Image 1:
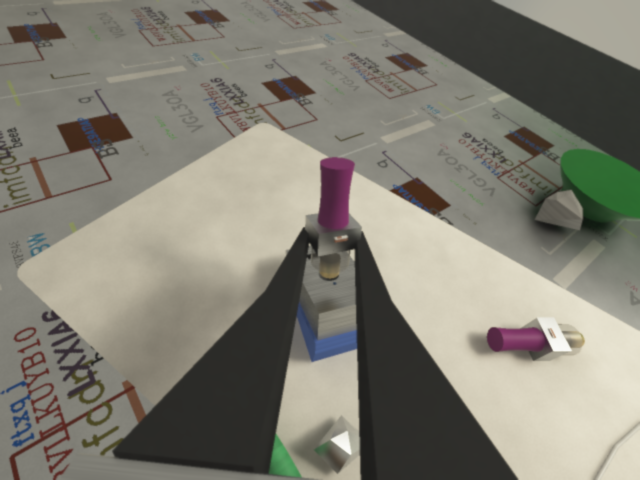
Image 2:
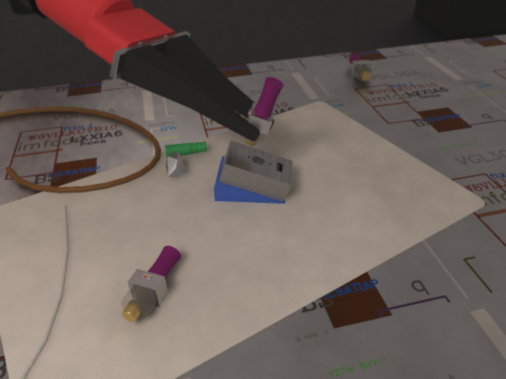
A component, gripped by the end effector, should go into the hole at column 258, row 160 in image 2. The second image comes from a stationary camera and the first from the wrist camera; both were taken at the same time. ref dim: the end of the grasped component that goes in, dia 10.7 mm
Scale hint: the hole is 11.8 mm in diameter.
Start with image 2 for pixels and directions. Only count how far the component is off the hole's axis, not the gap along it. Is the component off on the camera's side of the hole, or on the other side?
the other side

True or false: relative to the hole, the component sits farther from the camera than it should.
True

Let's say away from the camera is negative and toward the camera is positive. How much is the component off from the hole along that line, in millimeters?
-3.5 mm

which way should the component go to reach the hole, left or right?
right
